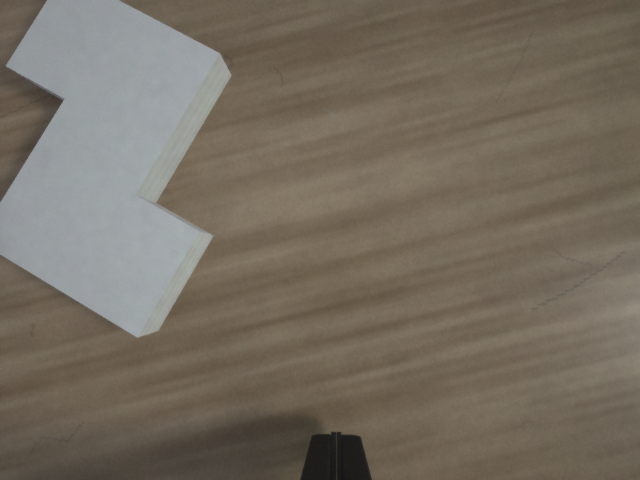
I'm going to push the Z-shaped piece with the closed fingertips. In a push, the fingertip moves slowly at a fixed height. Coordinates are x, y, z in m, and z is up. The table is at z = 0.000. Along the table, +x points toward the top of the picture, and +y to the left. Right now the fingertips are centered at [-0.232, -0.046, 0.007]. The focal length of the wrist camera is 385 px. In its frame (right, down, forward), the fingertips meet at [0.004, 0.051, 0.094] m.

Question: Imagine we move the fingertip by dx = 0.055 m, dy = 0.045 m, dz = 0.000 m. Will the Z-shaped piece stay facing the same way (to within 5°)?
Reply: Yes.

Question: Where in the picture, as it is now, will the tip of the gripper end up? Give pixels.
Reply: [163, 224]

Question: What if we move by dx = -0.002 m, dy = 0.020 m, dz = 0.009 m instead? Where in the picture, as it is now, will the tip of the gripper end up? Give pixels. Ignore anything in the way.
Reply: [245, 474]

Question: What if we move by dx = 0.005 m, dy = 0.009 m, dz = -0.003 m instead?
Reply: [298, 422]

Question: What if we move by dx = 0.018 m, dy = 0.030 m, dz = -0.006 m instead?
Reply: [221, 365]
